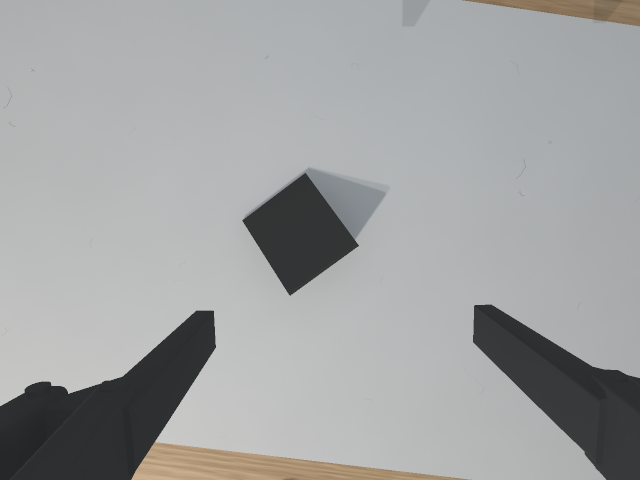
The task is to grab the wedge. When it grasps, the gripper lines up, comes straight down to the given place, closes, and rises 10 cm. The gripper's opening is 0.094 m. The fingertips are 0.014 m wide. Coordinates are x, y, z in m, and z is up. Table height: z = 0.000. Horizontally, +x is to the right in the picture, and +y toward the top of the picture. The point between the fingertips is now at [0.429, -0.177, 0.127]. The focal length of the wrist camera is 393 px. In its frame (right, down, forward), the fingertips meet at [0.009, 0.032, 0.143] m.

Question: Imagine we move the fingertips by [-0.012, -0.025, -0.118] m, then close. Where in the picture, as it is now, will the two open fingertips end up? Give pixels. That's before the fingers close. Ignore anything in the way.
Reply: [243, 302] and [384, 299]

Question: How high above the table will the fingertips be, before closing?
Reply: 0.009 m

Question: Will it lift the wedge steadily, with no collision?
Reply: No.

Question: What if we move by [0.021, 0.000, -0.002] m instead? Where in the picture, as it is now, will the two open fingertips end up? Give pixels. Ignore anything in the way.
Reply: [273, 327] and [527, 321]

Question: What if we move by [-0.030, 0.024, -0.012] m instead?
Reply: [143, 257] and [387, 252]

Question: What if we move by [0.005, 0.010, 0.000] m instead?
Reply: [227, 303] and [488, 298]

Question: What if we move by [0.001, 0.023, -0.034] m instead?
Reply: [234, 253] and [447, 248]
